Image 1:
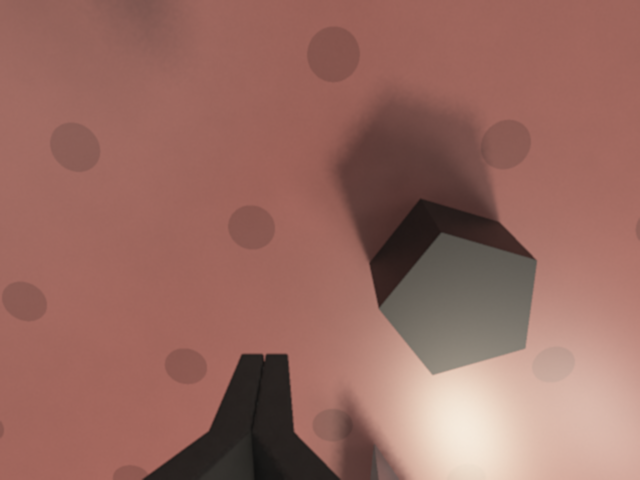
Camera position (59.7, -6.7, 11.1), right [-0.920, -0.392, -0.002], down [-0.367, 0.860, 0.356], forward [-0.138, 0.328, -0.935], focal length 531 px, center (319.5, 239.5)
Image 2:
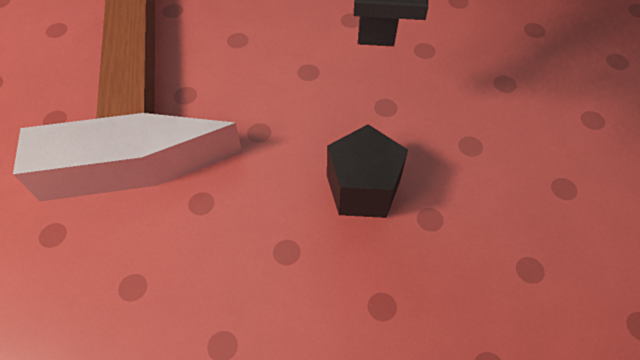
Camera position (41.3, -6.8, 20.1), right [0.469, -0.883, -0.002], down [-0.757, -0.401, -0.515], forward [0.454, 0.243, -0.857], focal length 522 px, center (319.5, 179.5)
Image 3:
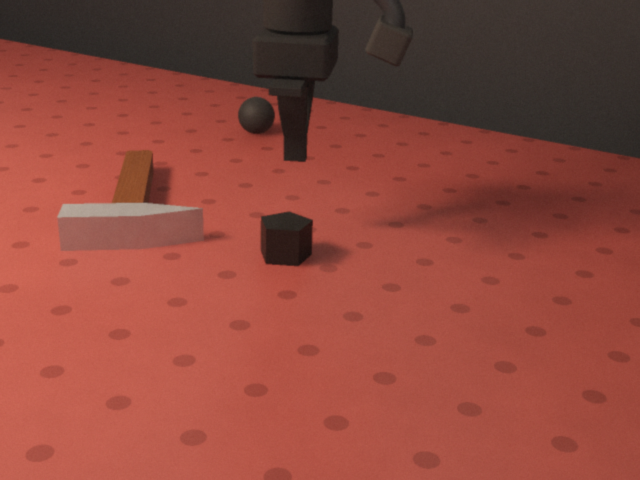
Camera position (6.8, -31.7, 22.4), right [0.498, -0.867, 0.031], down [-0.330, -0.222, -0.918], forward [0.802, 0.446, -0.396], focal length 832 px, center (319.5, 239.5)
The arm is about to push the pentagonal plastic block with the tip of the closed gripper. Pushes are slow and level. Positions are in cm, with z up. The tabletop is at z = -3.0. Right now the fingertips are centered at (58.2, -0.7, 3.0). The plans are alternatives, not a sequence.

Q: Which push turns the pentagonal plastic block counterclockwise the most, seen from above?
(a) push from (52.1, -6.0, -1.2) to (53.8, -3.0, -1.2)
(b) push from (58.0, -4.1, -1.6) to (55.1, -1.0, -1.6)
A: (b)

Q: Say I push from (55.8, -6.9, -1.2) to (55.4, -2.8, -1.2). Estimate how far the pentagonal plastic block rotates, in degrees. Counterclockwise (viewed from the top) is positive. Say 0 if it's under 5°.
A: 31

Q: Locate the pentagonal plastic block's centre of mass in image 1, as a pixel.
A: (449, 282)

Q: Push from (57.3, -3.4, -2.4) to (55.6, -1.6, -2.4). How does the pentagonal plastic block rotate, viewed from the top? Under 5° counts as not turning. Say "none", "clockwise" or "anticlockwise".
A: anticlockwise

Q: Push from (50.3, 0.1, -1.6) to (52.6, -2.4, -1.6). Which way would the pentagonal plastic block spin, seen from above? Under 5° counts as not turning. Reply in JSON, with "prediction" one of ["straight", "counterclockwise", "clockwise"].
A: {"prediction": "counterclockwise"}

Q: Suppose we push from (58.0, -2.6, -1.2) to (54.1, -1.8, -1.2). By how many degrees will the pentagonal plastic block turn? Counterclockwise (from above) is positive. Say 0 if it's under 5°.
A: 39

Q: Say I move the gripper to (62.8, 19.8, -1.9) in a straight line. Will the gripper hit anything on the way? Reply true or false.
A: true
